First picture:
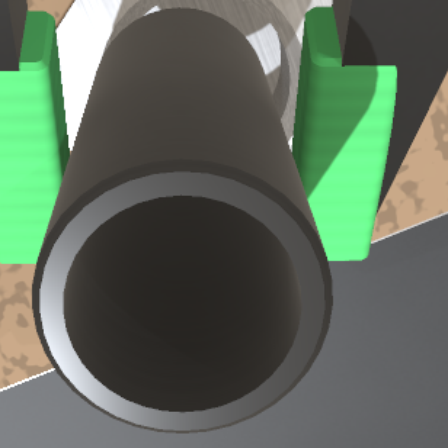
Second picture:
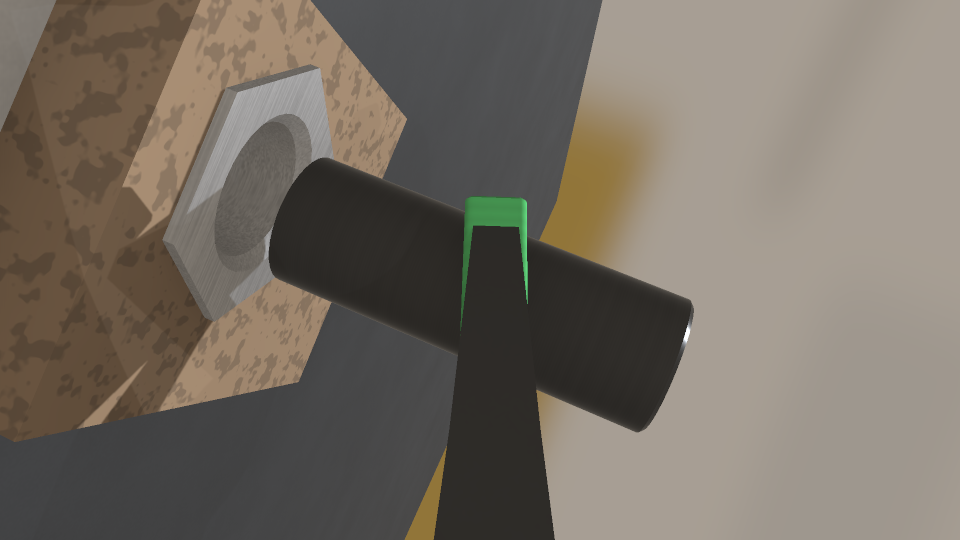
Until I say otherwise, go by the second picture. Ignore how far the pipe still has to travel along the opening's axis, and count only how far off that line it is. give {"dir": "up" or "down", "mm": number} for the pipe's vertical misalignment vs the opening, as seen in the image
{"dir": "down", "mm": 1}

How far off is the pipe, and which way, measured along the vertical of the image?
1 mm toward the bottom

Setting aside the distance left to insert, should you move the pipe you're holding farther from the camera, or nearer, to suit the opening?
Nearer

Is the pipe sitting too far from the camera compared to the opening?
Yes

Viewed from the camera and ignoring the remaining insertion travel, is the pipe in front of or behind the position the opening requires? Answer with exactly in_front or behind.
behind
